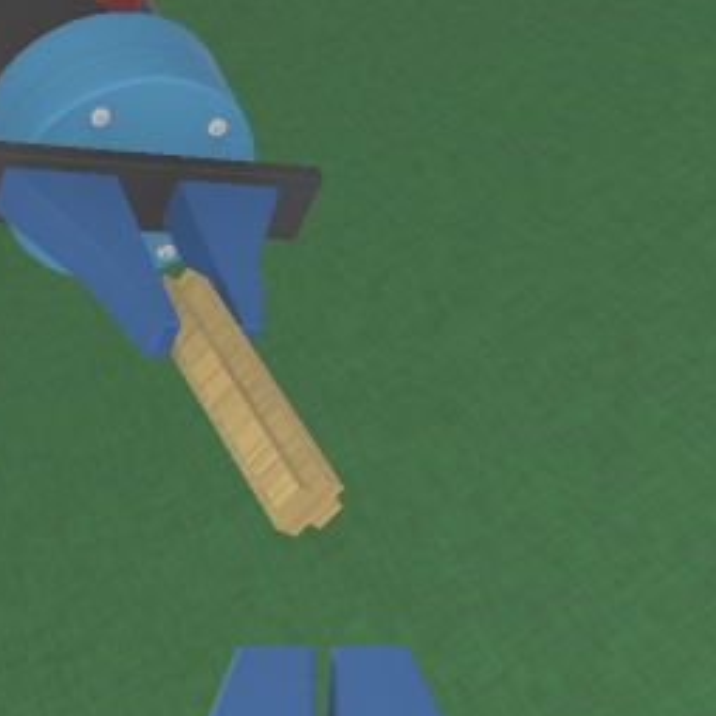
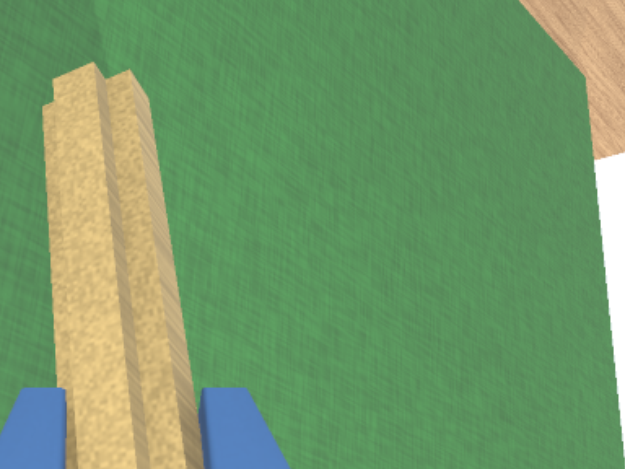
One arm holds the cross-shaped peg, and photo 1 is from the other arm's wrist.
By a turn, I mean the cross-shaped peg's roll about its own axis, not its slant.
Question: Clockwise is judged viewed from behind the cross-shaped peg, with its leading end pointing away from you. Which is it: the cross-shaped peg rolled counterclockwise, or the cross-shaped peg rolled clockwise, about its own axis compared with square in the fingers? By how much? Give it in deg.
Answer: 26° counterclockwise
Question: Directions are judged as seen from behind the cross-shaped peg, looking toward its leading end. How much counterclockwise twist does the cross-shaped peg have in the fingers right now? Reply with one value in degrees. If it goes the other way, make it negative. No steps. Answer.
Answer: 26
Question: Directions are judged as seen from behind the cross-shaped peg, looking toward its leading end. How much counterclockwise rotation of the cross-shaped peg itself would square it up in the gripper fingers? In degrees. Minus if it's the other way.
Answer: -26
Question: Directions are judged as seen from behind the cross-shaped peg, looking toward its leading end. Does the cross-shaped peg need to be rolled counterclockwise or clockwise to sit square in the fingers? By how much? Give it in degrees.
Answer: 26° clockwise
